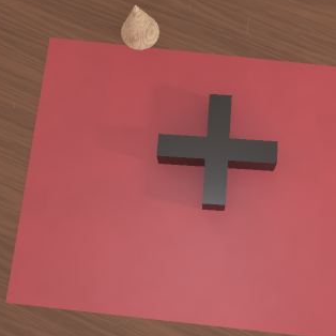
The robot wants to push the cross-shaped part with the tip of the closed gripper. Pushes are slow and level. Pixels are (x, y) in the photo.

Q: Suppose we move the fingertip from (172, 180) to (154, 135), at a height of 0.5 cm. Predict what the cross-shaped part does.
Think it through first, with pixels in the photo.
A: In the photo, it goes mostly up.
The center of mass is at (216, 152).
The push's line passes left of the center of mass.
Pushing up, left of the center of mass, turns it clockwise.
Answer: It slides, and turns clockwise by about 30° (seen from above).
